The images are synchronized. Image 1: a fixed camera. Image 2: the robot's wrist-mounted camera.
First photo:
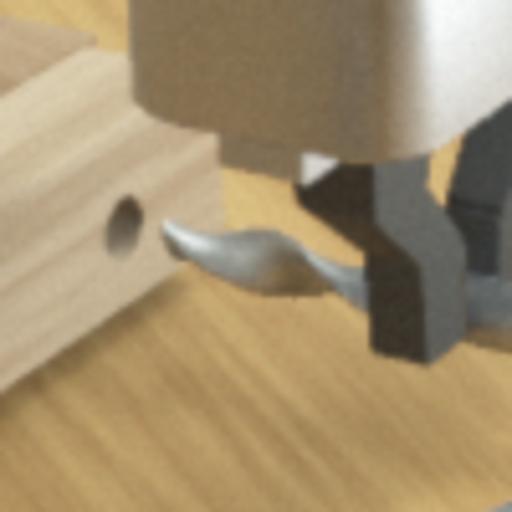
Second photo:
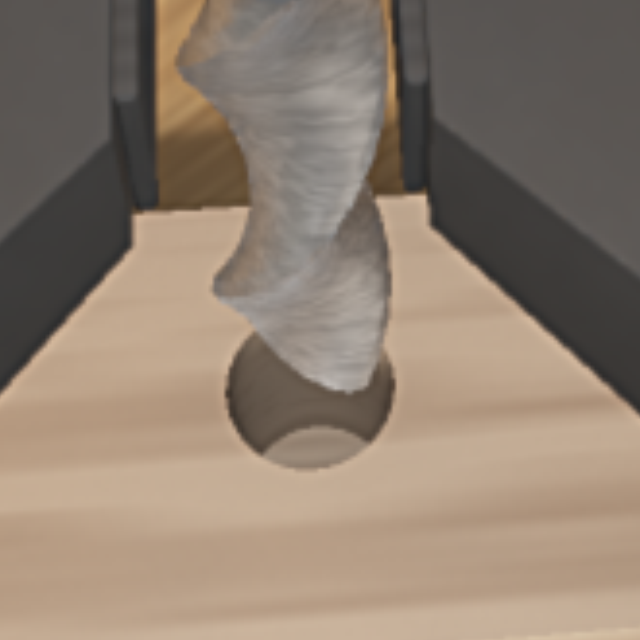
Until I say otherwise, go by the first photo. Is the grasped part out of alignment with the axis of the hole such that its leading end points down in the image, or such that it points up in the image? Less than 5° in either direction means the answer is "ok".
ok
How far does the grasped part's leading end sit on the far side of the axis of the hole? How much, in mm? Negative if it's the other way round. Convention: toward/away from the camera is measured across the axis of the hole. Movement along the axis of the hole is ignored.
0.0
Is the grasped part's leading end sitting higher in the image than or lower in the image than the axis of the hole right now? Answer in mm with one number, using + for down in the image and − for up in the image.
0.0
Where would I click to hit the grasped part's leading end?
[175, 241]
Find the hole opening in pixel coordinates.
[123, 229]
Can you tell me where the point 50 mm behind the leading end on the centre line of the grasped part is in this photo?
[463, 307]
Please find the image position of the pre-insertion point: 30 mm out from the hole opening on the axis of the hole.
[290, 267]
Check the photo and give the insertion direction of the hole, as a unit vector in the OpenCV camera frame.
[-0.81, -0.22, 0.55]
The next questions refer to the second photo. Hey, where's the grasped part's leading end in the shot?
[306, 328]
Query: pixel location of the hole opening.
[310, 387]
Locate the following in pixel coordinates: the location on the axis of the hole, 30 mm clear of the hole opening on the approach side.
[294, 174]
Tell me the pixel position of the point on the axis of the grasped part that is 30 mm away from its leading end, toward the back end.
[284, 88]
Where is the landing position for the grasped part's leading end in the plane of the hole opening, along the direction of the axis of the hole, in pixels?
[310, 387]
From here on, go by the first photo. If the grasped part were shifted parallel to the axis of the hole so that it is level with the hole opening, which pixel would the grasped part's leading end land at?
[123, 229]
